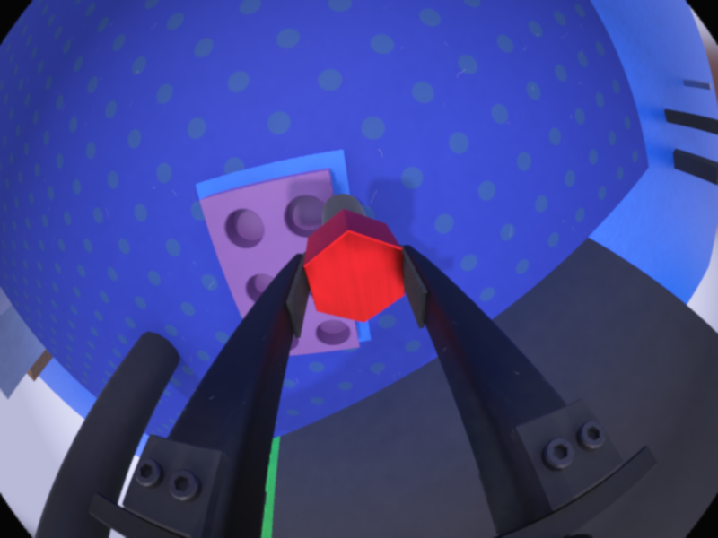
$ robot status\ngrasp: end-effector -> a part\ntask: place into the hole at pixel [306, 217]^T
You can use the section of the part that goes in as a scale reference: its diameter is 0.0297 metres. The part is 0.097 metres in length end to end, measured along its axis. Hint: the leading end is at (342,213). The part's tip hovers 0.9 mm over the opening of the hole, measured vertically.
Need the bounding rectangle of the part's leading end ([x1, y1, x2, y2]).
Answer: [322, 193, 362, 231]
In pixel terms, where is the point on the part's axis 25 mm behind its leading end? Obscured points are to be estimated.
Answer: (344,224)
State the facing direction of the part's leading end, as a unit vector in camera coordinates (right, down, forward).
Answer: [-0.12, -0.48, 0.87]
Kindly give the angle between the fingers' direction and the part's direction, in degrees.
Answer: 5
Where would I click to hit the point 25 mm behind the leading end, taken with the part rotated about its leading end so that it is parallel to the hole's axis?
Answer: (343,223)
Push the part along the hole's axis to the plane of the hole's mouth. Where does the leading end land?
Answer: (342,212)
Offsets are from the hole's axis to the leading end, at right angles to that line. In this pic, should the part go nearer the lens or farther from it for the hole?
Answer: Farther
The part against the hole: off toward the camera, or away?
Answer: toward the camera
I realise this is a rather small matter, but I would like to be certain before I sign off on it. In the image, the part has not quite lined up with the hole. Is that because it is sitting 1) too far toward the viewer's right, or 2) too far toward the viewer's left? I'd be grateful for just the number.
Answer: 1
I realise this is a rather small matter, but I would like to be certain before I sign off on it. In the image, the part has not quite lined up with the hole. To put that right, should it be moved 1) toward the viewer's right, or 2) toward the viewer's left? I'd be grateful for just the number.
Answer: 2
